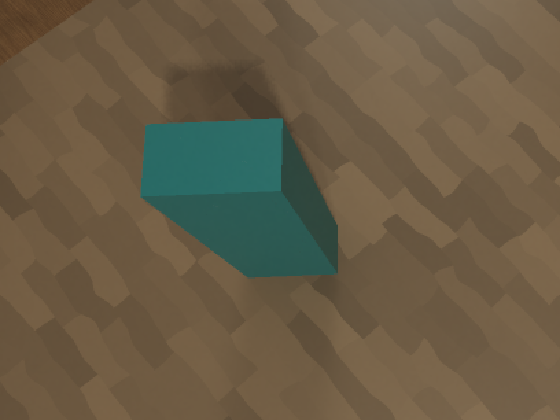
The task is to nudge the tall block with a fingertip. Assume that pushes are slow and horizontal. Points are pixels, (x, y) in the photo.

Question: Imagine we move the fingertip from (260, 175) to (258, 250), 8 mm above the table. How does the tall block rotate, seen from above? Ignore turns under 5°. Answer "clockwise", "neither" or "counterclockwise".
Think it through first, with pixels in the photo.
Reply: In the photo, it goes mostly down.
The center of mass is at (261, 214). Projected to the push's height, it's at (289, 247).
The push's line passes left of the center of mass.
Pushing down, left of the center of mass, turns it counterclockwise.
Answer: counterclockwise
